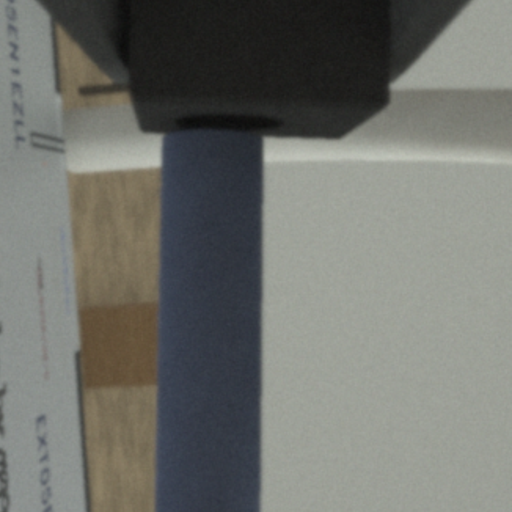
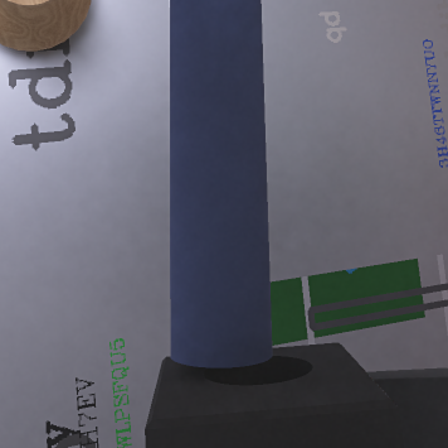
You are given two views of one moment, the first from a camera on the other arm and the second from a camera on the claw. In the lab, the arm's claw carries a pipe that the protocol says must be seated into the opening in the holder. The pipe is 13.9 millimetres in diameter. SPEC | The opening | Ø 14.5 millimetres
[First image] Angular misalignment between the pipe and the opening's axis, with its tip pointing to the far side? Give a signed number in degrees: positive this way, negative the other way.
3
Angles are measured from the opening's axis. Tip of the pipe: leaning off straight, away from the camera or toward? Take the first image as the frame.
Away
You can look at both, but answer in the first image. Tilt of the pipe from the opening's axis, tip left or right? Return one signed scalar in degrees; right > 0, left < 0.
0
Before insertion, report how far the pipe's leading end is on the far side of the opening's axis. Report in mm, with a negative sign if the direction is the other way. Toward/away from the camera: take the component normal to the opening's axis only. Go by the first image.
4.6
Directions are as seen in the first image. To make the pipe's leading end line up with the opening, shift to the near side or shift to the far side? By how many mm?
4.6 mm to the near side
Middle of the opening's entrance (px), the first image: (230, 122)
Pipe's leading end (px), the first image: (212, 140)
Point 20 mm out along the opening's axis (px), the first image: (227, 275)
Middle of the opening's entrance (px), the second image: (257, 369)
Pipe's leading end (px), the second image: (221, 354)
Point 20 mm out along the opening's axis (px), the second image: (245, 214)
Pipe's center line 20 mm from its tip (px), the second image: (218, 203)
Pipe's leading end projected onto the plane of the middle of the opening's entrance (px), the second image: (222, 368)
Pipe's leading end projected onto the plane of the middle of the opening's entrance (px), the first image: (213, 127)
